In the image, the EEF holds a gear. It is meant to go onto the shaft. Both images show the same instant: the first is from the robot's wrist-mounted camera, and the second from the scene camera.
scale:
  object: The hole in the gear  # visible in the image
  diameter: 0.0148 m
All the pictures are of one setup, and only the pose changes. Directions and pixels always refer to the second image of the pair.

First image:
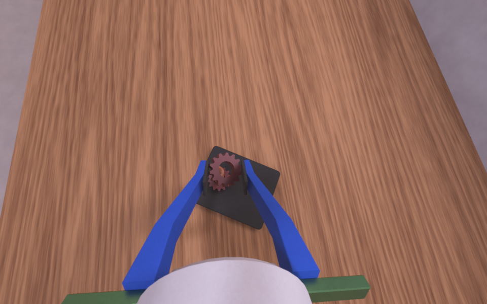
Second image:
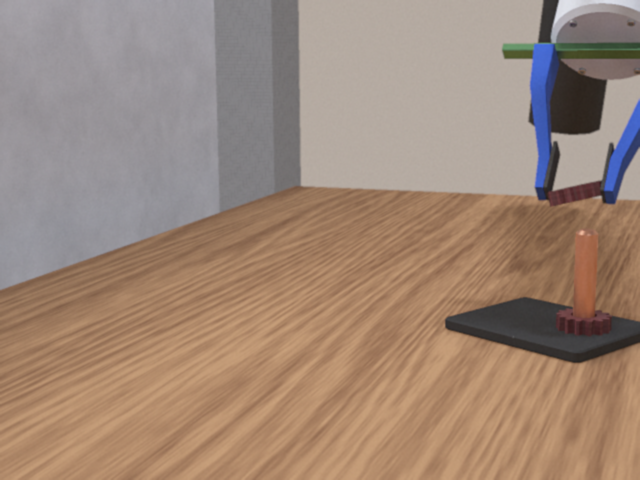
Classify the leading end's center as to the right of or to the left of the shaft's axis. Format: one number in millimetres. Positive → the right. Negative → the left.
-5.9
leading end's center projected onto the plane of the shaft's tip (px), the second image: (576, 228)
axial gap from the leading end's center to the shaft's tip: 15.9 mm

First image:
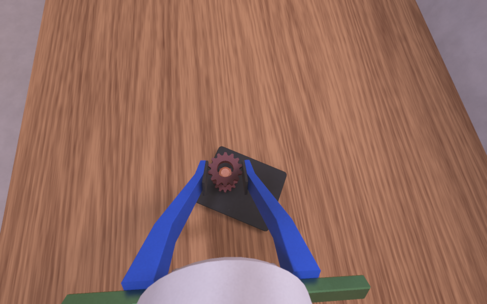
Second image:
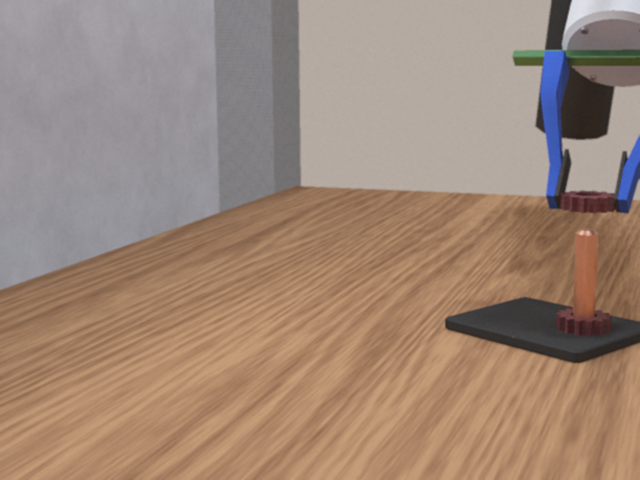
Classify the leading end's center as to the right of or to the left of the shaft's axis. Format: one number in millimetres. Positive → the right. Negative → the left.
0.0
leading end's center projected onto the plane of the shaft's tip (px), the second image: (587, 229)
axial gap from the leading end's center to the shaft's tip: 11.8 mm

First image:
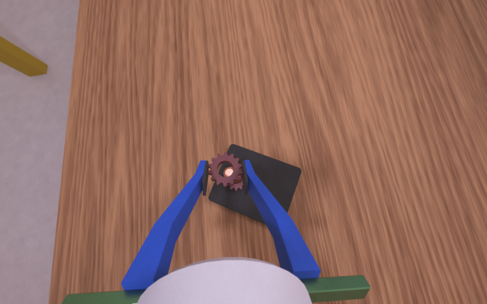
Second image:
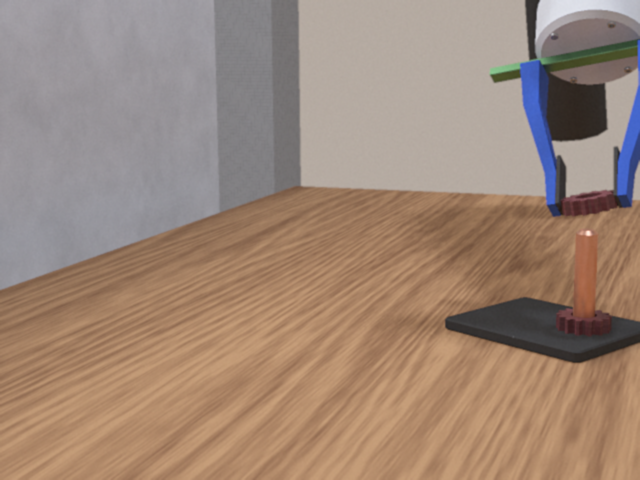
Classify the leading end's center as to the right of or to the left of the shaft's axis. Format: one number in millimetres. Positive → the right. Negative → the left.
1.6
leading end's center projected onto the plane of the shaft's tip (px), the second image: (590, 230)
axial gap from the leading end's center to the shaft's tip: 11.4 mm

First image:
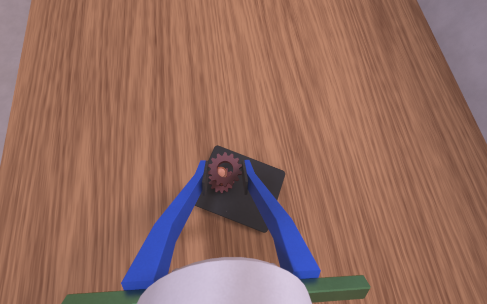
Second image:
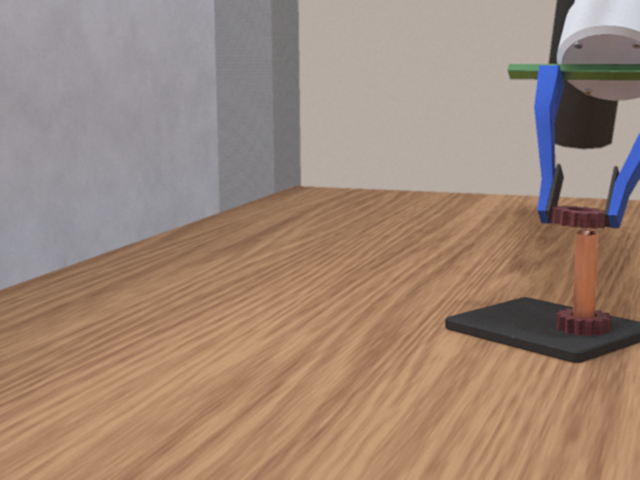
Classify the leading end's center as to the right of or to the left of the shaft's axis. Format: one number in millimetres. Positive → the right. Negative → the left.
-4.8
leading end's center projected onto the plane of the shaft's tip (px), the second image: (578, 229)
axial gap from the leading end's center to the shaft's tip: 3.1 mm

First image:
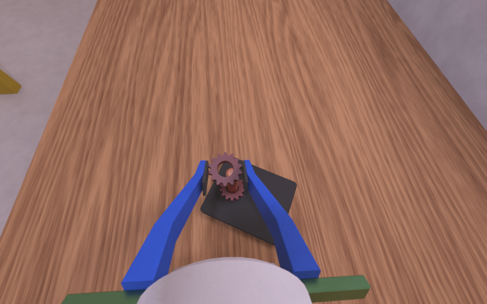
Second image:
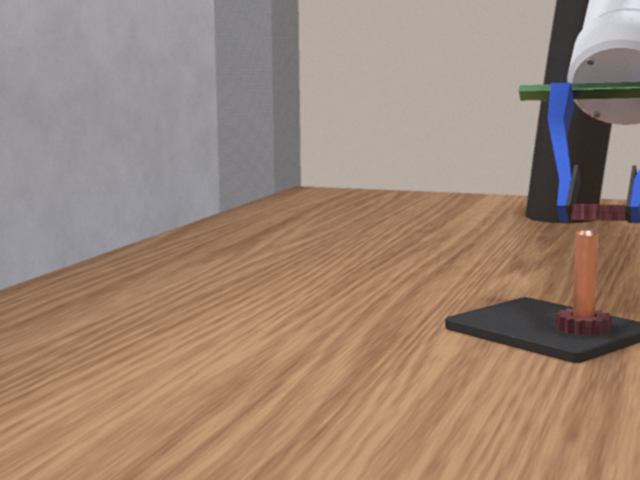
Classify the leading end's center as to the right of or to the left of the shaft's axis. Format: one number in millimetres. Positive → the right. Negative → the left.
6.3
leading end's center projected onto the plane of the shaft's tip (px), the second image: (598, 230)
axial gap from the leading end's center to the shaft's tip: 6.0 mm

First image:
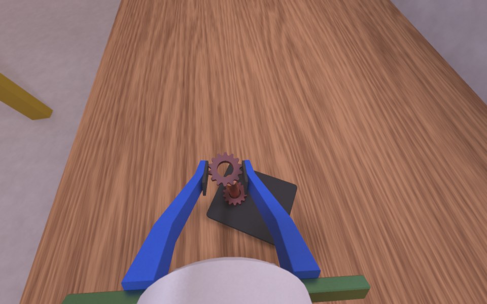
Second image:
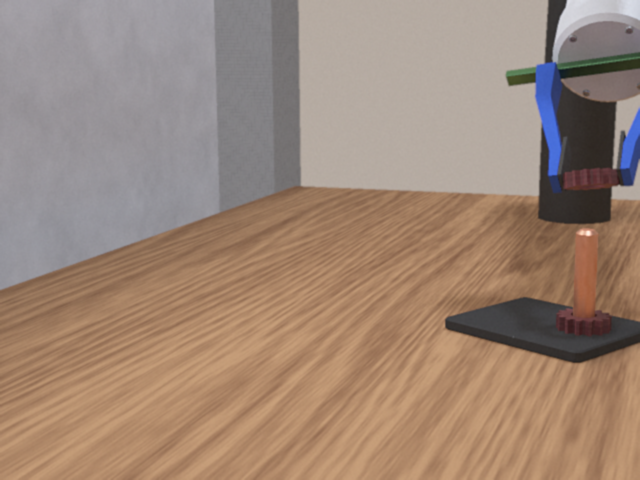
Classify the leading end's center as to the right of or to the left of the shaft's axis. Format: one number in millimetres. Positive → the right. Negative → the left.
1.7
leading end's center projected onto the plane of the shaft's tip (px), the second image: (590, 230)
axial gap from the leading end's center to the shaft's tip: 24.6 mm
